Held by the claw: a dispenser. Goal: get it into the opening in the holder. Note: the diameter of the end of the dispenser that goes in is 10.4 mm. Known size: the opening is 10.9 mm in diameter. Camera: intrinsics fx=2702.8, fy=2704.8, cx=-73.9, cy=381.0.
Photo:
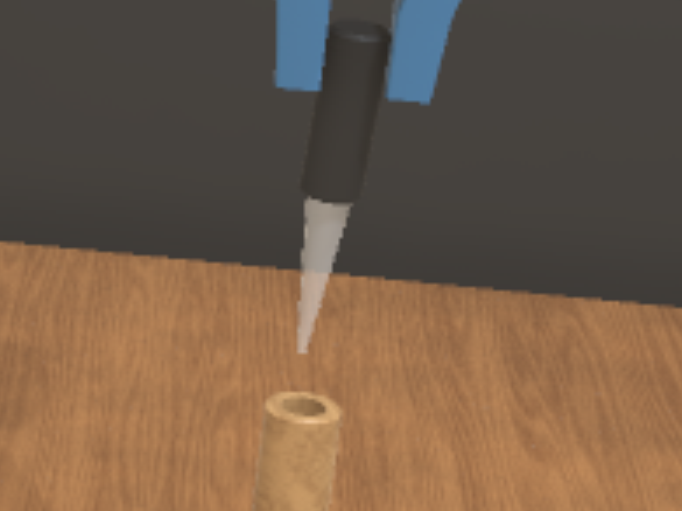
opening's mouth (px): (303, 406)
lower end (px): (300, 351)
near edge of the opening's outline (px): (302, 415)
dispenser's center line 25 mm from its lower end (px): (318, 254)
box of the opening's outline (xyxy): [280, 397, 326, 416]
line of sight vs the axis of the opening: 67°
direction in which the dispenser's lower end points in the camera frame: [-0.11, 0.91, 0.41]
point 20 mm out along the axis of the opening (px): (313, 329)
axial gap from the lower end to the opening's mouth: 13.0 mm
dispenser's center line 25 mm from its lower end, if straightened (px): (313, 253)
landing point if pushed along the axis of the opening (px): (294, 401)

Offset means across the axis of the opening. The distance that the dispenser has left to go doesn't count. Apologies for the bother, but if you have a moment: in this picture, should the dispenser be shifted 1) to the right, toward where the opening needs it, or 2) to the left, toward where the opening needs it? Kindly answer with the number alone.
1

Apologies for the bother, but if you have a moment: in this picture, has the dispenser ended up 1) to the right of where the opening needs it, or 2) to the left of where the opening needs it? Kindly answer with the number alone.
2

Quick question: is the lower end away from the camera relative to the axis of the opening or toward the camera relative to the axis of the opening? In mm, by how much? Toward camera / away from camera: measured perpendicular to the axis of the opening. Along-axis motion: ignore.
2.2 mm away

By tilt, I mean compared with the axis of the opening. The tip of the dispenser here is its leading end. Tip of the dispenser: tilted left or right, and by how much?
Left by 3°
